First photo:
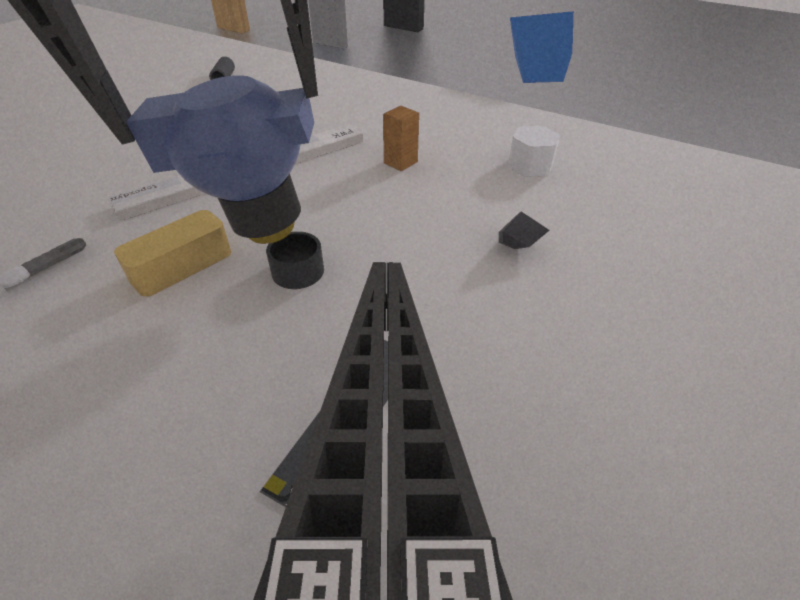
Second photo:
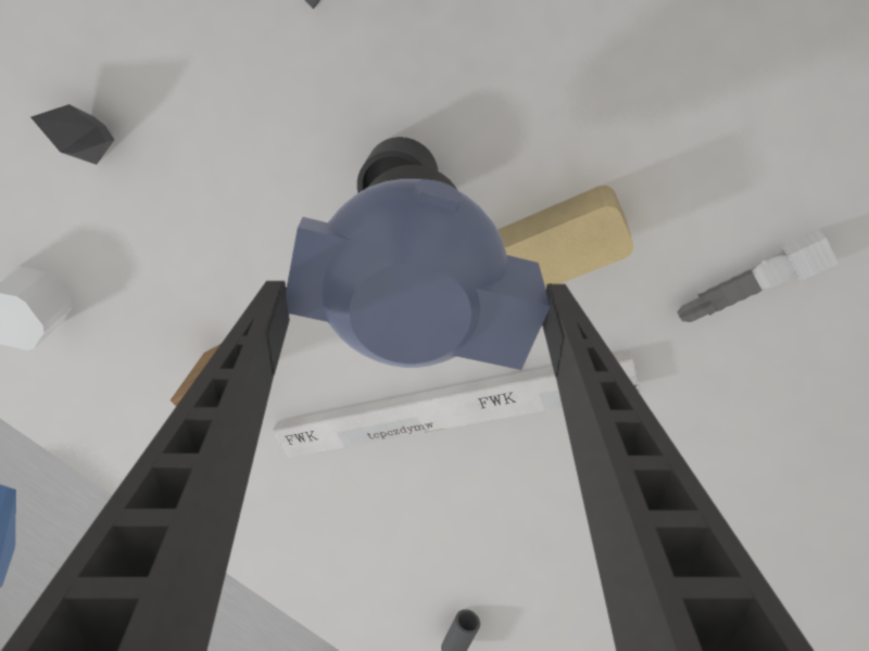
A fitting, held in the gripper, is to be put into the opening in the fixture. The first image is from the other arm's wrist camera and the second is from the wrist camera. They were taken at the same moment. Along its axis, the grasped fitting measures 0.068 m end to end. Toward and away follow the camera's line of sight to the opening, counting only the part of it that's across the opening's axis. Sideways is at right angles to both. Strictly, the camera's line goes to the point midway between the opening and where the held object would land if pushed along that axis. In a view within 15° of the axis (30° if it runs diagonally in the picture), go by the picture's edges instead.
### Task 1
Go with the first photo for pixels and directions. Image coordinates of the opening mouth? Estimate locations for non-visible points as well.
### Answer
(293, 247)

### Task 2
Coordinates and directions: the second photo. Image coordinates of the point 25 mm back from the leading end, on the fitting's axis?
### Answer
(412, 237)

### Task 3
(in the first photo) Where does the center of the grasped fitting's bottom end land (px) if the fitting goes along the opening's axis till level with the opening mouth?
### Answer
(276, 251)

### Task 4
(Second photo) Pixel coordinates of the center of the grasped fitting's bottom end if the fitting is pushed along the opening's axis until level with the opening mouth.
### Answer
(419, 187)

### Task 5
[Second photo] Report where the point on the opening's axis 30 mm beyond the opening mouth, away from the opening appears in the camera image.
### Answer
(378, 223)

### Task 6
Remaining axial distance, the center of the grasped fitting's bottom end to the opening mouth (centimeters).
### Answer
1.44 cm

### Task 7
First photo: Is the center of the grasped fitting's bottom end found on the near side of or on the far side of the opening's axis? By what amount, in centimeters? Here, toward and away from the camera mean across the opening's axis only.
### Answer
near side, 0.09 cm

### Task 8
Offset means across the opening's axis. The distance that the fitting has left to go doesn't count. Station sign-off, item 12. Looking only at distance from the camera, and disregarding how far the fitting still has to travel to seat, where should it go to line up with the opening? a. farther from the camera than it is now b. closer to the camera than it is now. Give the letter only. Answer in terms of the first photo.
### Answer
a

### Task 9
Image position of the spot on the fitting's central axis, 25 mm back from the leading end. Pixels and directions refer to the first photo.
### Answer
(254, 185)

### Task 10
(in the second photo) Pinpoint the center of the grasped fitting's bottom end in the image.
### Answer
(412, 203)

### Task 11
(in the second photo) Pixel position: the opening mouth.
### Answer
(394, 188)

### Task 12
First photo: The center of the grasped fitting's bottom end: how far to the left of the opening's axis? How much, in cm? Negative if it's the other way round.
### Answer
0.89

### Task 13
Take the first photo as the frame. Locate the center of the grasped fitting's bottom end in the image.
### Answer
(271, 229)

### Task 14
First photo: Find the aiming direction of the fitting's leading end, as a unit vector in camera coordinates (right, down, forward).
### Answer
[0.14, 0.71, 0.69]

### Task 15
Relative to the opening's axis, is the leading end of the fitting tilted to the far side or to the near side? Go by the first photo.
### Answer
near side

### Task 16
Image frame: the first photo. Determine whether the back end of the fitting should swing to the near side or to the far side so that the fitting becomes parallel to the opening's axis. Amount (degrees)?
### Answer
near side, 3°

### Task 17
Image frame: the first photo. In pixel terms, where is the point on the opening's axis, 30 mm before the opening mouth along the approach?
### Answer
(284, 198)

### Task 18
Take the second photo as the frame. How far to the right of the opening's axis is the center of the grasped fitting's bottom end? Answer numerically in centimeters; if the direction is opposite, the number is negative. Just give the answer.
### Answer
0.78

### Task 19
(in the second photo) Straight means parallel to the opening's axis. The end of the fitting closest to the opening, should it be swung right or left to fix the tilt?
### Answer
It should be swung right.

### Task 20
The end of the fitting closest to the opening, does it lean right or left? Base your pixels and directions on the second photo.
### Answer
It leans left.
